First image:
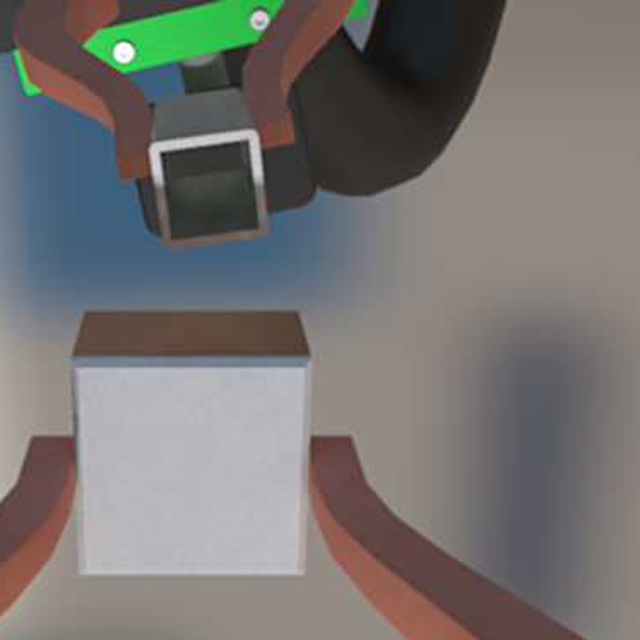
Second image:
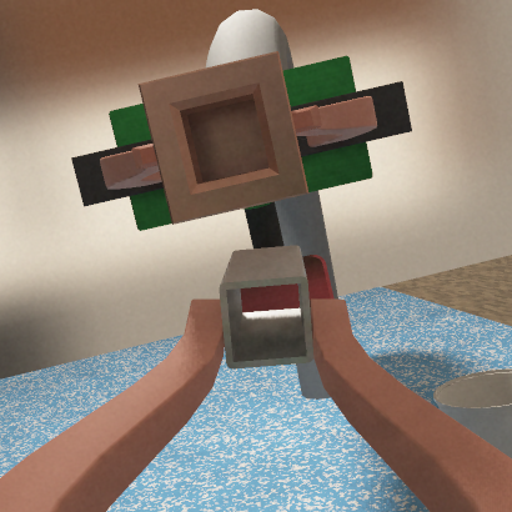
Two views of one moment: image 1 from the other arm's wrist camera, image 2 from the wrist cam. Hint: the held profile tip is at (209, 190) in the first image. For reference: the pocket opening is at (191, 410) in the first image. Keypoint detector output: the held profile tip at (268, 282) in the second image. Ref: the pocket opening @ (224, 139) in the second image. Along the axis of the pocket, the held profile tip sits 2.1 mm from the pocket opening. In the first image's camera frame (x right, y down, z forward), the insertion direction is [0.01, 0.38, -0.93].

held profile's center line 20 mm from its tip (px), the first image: (206, 164)
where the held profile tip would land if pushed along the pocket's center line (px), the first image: (210, 193)
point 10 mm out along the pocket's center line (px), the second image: (222, 138)
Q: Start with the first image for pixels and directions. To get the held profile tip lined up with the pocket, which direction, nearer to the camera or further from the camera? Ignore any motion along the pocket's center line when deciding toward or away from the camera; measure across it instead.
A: further
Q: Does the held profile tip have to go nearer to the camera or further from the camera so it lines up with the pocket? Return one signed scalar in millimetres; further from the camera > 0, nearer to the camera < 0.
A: 31.7
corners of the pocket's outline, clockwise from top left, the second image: (178, 110), (252, 92), (269, 168), (196, 184)
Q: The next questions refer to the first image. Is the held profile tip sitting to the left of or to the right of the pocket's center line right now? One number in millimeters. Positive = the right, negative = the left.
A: 3.4
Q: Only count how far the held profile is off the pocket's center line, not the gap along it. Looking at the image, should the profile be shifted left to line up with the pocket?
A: Yes
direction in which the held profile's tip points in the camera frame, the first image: [0.02, 0.39, -0.92]
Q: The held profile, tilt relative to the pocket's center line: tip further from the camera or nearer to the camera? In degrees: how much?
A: 1° further
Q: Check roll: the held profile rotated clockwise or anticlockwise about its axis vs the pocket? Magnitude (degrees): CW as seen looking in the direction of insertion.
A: 8° clockwise
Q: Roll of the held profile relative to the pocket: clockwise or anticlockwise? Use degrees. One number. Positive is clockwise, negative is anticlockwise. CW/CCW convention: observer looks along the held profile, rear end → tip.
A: 8
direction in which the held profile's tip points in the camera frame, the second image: [0.01, -0.21, 0.98]
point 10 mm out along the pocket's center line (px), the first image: (191, 388)
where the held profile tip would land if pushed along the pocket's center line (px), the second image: (268, 280)
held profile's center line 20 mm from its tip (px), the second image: (268, 297)
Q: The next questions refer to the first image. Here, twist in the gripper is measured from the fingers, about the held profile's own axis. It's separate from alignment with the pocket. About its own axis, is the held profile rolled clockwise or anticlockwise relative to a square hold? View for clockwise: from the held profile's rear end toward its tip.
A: anticlockwise
